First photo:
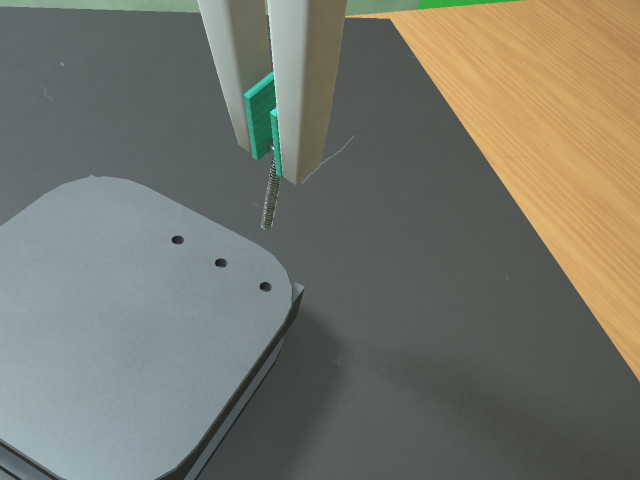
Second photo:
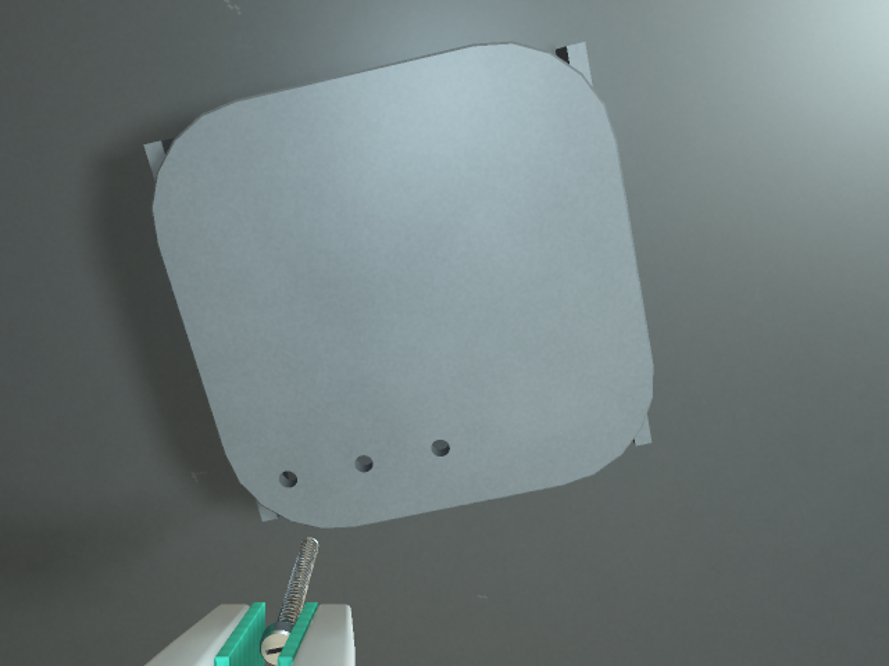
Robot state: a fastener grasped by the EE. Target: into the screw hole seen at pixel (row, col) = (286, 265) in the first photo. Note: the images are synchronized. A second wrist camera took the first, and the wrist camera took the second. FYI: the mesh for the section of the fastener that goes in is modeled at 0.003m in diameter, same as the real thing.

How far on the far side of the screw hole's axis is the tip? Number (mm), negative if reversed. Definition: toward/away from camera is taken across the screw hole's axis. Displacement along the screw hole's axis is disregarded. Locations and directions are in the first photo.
6.7
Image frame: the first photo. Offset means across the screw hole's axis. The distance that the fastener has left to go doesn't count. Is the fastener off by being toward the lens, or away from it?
Away from the lens, 6.7 mm.
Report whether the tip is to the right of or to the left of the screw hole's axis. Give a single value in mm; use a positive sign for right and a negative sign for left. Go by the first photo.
-2.8
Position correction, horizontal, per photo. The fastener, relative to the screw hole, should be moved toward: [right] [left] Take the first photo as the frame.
Right
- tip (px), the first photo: (266, 226)
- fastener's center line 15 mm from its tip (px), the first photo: (274, 182)
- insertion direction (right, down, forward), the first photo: [-0.18, 0.67, 0.72]
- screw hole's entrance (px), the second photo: (288, 479)
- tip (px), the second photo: (310, 544)
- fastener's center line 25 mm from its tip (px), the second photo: (282, 639)
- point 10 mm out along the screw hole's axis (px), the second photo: (278, 505)
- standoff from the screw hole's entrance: 16.0 mm
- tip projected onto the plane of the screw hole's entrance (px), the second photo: (323, 498)
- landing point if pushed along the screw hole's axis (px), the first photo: (259, 266)
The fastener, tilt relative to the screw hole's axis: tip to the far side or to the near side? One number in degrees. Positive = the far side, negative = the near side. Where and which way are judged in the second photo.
0
